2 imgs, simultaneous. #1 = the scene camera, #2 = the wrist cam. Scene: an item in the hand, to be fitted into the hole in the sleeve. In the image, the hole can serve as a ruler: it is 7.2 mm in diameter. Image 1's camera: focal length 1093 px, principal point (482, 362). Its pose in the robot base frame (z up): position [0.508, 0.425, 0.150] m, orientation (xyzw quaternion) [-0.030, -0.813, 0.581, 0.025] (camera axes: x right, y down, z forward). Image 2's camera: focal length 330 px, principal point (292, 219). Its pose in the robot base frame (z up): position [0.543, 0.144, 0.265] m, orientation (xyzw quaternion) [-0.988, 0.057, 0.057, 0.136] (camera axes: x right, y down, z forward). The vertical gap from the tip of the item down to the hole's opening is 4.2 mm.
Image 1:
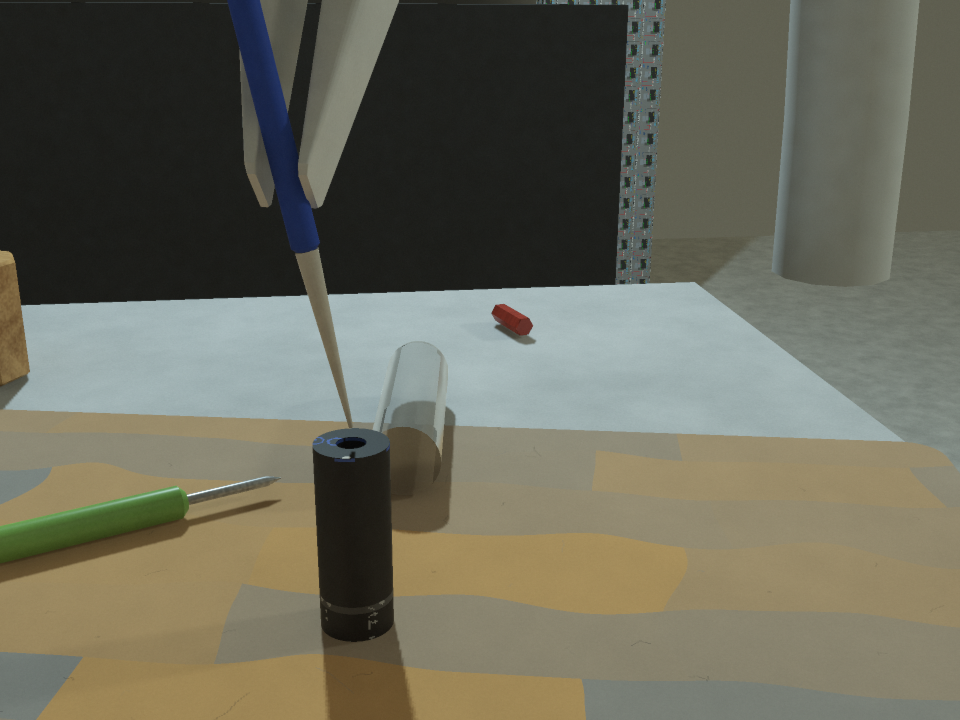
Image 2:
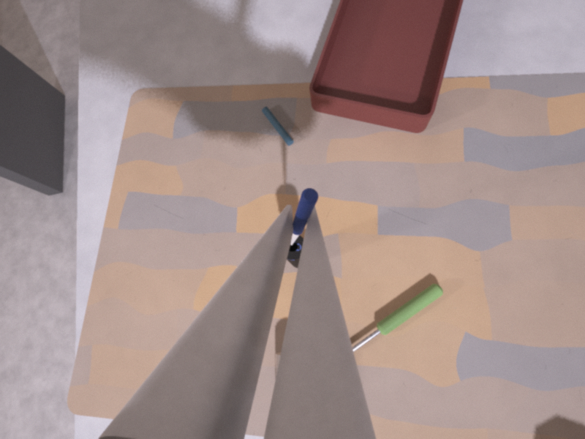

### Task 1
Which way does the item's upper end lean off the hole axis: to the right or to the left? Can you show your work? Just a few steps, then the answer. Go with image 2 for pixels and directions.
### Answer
Tip at (291, 244)
50 mm back along its center line: (298, 226)
If it were straight, that would be at (278, 225)
The difference has a component of 19.3 px to the right
At about 1.93 px/mm, that's 19.3 / 1.93 = 10.0 mm
Its upper end leans asin(10.0 / 50) = 12° that way, so its tip points to the left
=> right

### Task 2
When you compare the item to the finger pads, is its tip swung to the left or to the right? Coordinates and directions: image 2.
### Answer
left

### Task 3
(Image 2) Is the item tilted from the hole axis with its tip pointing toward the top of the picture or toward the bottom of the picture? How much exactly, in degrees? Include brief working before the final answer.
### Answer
Tip at (291, 244)
50 mm back along its center line: (298, 226)
If it were straight, that would be at (278, 225)
The difference has a component of 0.8 px toward the bottom of the picture
At about 1.89 px/mm, that's 0.8 / 1.89 = 0.4 mm
Its upper end leans asin(0.4 / 50) = 0° that way
=> 0°

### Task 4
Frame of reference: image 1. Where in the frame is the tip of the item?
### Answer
(351, 427)

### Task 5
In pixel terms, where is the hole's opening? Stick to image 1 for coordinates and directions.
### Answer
(351, 442)

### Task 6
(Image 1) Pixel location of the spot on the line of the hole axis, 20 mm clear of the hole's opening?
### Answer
(348, 362)

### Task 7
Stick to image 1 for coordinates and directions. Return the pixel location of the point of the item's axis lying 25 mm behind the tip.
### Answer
(325, 326)

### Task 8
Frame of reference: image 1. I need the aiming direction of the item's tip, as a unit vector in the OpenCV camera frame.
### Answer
[0.19, 0.93, 0.31]

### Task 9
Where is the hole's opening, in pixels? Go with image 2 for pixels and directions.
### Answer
(292, 246)

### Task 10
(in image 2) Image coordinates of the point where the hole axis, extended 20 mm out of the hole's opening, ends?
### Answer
(288, 240)

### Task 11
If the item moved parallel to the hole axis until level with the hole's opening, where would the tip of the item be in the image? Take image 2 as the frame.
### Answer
(292, 245)

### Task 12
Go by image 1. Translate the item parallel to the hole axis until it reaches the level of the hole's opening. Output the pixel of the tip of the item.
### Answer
(351, 443)

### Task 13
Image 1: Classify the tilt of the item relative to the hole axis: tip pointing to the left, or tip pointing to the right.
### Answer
right
